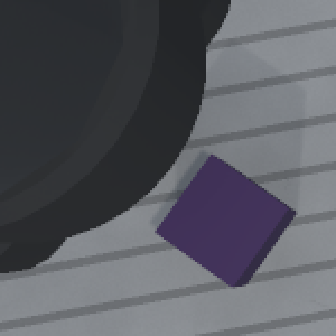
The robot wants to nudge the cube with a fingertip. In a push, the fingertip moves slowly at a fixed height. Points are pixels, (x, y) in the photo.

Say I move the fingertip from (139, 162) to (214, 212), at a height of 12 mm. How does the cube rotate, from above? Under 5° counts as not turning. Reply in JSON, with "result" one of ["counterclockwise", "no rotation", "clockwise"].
{"result": "no rotation"}
